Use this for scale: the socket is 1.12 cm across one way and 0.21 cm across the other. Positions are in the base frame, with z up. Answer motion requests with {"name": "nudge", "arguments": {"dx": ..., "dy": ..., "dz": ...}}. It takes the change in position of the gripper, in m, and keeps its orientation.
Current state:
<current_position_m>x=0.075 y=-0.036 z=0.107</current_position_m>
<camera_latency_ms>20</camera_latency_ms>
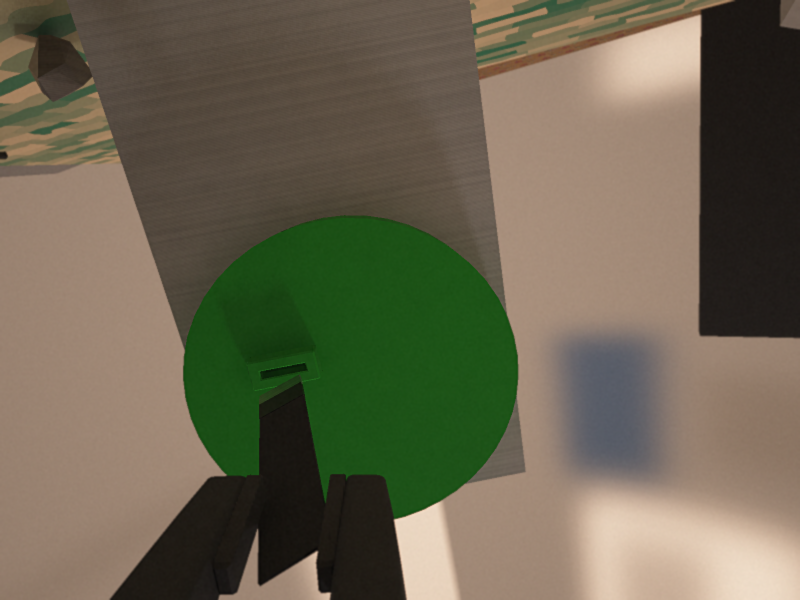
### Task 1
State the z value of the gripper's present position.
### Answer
0.107
